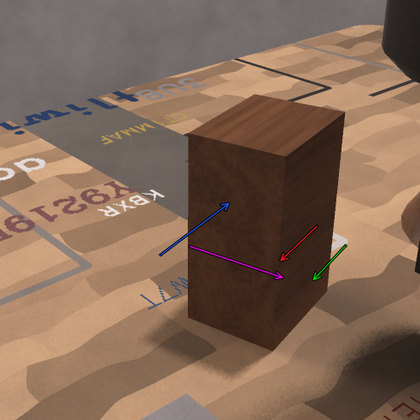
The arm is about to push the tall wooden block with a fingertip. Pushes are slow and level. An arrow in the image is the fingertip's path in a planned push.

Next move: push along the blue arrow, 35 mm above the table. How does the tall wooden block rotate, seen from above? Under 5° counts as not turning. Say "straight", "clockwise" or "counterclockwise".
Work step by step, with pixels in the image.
The push goes from [160, 255] to [228, 203].
In the image, it goes mostly right.
The center of mass is at [263, 218]. Projected to the push's height, it's at [263, 210].
The push's line passes above the center of mass.
Pushing right, above the center of mass, turns it clockwise.
Answer: clockwise
